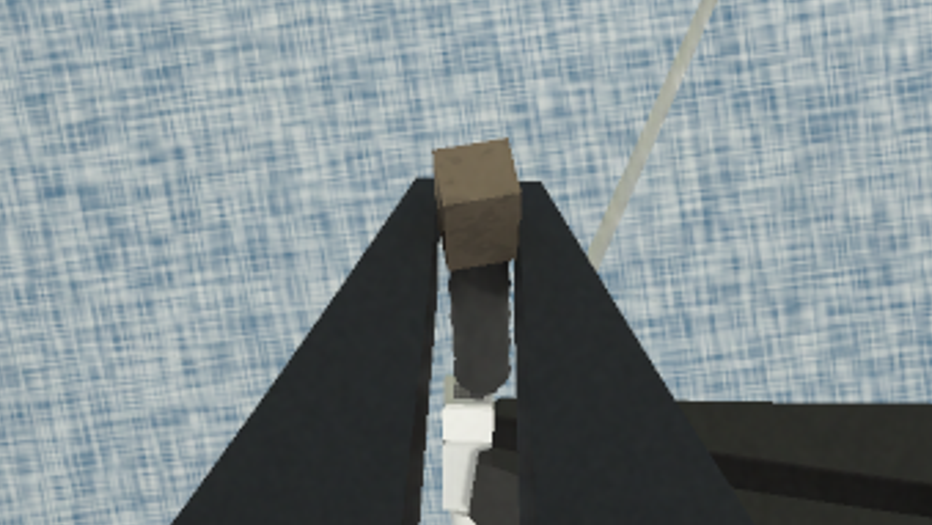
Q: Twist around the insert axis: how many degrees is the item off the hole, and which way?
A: 12.0°, counterclockwise
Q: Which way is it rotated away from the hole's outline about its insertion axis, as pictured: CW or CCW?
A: CCW
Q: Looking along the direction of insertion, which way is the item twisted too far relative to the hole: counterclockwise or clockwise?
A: counterclockwise
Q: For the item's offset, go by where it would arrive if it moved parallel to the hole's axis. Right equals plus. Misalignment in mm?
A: 1.8 mm
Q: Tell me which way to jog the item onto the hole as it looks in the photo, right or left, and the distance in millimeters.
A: Left, 1.8 millimeters
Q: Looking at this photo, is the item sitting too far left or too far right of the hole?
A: It's sitting too far right.
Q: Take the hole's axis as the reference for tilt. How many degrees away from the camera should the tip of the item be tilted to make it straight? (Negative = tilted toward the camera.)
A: -11.1°
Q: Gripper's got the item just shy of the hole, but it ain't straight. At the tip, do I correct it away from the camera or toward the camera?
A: Toward
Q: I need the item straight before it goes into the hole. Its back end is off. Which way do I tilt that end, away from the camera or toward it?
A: Away from the camera.
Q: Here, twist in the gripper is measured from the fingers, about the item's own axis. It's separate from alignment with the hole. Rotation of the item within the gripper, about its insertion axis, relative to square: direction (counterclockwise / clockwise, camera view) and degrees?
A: counterclockwise, 12.1°
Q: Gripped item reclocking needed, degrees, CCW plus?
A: -12.1°
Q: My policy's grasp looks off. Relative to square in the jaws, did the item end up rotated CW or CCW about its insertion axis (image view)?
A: CCW
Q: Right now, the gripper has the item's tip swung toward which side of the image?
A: Right
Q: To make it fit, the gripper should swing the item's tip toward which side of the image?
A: Left
